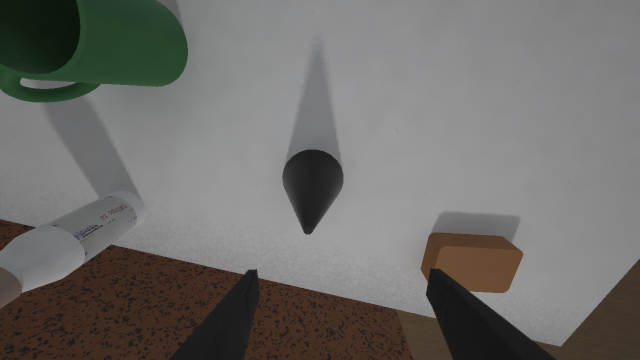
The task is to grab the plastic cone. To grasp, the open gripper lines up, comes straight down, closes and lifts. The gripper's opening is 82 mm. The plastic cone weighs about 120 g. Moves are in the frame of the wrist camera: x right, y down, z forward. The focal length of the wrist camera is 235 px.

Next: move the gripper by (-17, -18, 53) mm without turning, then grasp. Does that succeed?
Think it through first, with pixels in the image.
Open fingertips: (253, 224) and (369, 223)
Their height above the table: 95 mm
Way in: clear.
The fingers overlap it by 9 mm from their tips.
Width at the pads: 10 mm
Once gripped, the pads press on it about 15° from head-on.
Weight: about 120 g
Center of mass: (312, 189), 0 mm horizontally from the middle of where it's gripped
The pads can hold that.
Answer: Yes
